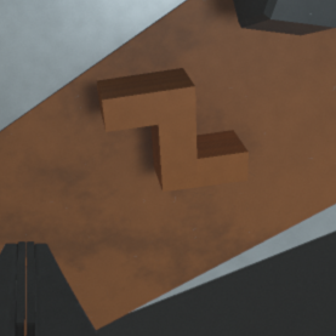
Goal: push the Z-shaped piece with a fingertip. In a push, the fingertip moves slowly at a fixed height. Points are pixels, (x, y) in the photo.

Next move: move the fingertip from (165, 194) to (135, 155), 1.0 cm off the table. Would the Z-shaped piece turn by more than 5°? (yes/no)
yes
